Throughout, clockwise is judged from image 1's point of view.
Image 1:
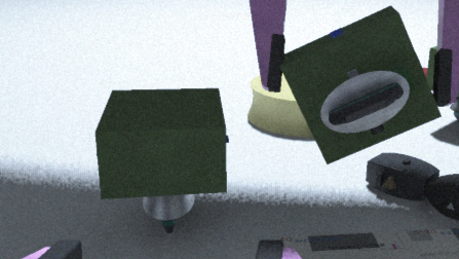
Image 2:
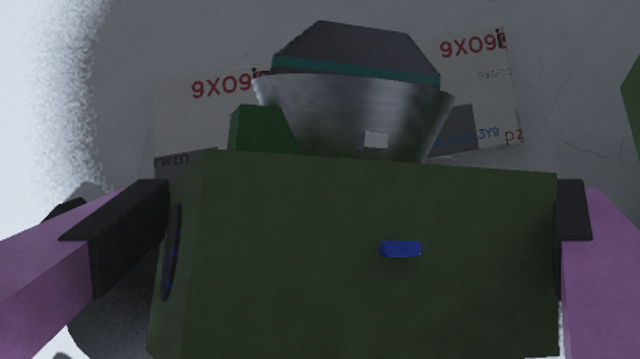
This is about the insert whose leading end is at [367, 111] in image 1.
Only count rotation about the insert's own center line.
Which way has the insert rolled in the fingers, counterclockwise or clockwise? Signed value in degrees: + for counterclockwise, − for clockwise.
29.6
